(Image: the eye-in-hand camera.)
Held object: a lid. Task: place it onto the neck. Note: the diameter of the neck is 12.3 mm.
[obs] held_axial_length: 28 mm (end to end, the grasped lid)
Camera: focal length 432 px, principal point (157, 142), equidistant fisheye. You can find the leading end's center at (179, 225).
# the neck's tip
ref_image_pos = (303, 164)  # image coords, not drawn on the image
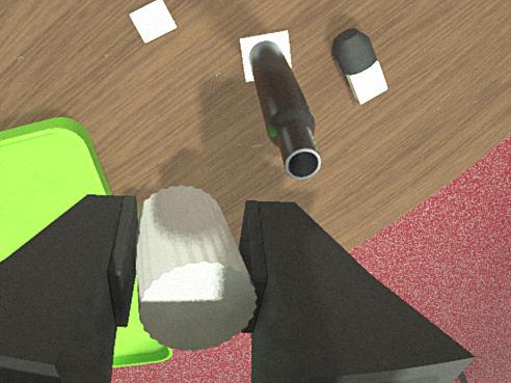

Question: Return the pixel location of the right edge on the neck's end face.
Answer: (321, 161)
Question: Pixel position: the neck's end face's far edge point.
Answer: (304, 179)
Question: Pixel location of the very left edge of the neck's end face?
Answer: (284, 167)
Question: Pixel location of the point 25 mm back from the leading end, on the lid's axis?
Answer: (196, 299)
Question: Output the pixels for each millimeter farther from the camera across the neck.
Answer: 2.5
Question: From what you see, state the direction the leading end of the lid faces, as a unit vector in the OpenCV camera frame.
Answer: [-0.07, -0.32, 0.94]
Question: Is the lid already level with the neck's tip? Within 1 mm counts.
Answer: No
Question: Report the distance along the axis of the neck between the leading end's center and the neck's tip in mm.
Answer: 42.8 mm
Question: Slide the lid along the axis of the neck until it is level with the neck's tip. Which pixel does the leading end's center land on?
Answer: (186, 125)
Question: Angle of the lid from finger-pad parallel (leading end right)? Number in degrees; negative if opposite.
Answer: -9
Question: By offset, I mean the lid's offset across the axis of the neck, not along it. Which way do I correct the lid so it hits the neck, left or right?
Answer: right
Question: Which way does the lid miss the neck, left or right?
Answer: left
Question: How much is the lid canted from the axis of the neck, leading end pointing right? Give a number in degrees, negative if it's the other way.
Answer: -12
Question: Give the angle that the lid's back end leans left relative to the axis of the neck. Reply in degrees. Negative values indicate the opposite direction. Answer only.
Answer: -12
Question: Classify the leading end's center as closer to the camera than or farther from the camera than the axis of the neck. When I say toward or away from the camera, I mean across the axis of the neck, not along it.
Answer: Closer
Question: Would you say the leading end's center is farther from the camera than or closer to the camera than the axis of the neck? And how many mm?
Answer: Closer, 20.8 mm
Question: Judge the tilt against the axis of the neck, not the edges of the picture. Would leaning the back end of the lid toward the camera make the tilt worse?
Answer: Yes
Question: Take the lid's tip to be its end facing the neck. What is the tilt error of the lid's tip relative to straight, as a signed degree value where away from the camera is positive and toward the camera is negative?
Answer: +11°
